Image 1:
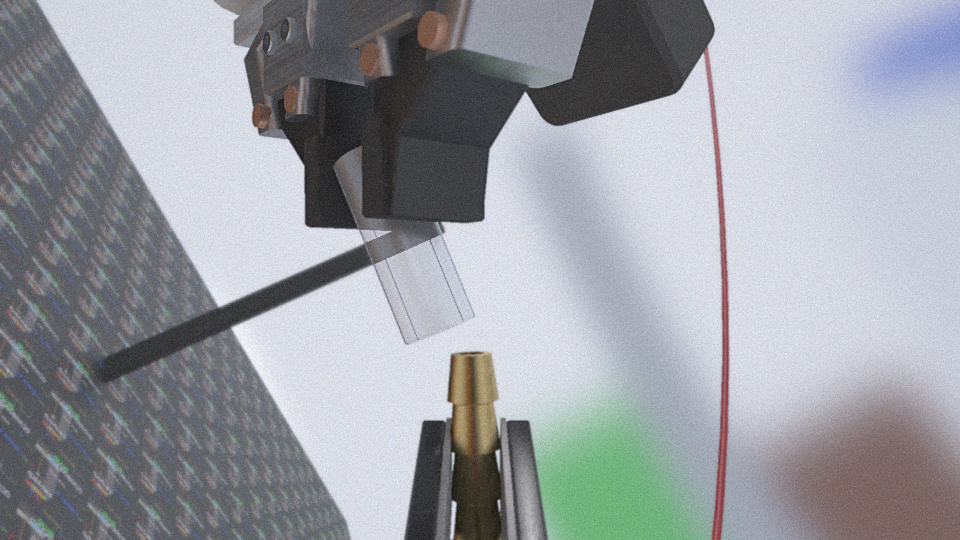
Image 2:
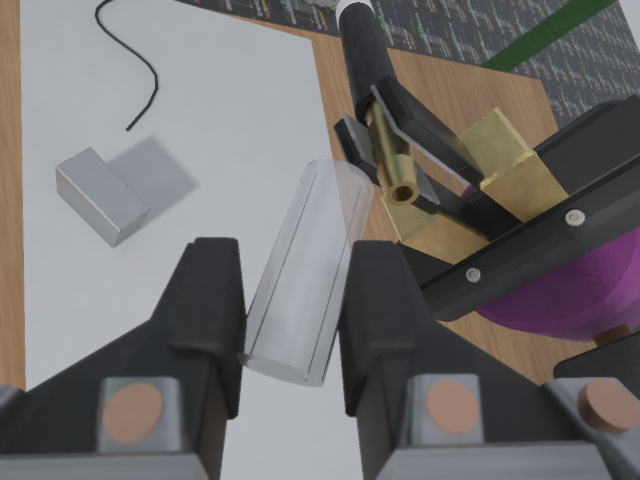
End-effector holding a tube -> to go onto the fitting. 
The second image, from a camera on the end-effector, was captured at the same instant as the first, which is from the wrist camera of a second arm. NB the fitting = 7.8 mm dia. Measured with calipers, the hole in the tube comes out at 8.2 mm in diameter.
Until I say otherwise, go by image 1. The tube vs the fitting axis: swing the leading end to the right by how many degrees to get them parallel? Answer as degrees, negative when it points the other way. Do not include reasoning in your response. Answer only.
-20
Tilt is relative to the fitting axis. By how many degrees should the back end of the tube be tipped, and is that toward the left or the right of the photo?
20°, toward the right.
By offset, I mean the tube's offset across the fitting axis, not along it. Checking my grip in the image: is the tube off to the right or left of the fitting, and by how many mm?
Left, 5 mm
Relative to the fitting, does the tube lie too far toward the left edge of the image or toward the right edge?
It lies too far toward the left edge.
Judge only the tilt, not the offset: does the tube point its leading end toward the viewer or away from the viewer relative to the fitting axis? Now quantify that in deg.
7° toward
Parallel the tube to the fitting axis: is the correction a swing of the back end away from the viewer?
No
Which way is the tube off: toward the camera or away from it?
Away from the camera, 12 mm.
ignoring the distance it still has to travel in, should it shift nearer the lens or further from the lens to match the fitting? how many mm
nearer the lens, 12 mm
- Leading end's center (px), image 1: (441, 331)
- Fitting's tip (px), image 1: (471, 353)
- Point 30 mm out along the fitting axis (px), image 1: (463, 149)
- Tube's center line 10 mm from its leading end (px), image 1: (418, 275)
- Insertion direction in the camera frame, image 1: [0.04, 1.00, 0.00]
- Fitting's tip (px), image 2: (402, 193)
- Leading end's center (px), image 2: (337, 183)
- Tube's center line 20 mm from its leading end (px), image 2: (303, 288)
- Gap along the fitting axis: 2 mm
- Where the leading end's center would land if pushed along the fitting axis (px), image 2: (336, 175)
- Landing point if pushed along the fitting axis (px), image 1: (441, 345)
